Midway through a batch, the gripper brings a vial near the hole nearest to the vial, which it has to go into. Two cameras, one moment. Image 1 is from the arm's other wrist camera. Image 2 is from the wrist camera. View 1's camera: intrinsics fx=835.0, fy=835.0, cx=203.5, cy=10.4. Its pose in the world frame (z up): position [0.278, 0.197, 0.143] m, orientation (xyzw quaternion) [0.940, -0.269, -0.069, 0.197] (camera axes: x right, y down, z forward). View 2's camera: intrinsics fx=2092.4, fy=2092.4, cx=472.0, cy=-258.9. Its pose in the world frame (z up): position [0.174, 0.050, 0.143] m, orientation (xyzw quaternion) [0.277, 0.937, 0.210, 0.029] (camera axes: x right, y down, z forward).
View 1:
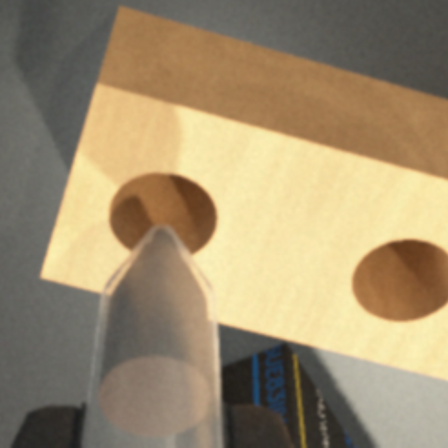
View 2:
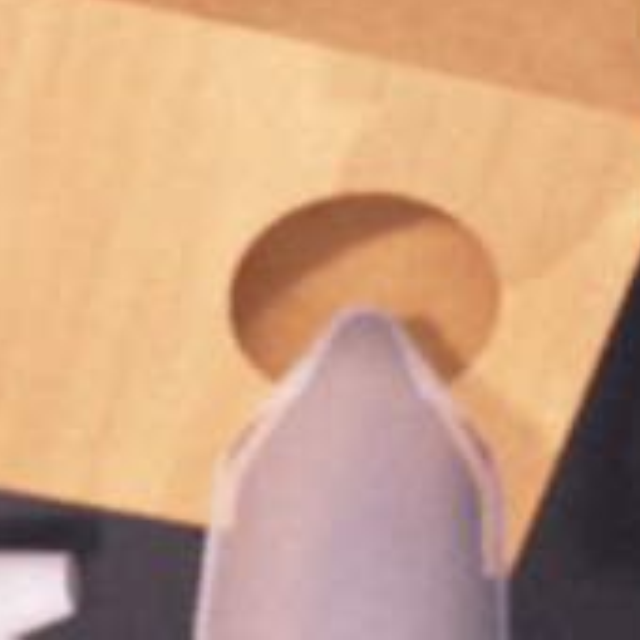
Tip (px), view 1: (161, 234)
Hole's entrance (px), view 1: (163, 217)
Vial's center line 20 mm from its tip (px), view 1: (157, 326)
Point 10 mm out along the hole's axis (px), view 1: (158, 258)
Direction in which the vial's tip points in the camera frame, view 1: [-0.02, -0.41, 0.91]
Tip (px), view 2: (365, 326)
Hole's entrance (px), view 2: (364, 303)
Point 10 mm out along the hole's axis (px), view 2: (366, 407)
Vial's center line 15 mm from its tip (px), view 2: (358, 494)
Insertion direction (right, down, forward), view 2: [-0.06, -0.41, 0.91]
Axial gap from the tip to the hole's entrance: 3.3 mm
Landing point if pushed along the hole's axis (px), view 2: (365, 294)
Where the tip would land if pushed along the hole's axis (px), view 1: (162, 221)
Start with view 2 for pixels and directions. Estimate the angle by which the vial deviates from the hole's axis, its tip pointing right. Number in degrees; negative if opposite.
+2
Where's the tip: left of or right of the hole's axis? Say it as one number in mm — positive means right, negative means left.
0.0
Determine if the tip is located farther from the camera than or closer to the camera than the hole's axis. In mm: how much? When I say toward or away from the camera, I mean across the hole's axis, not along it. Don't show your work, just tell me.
0.8 mm closer
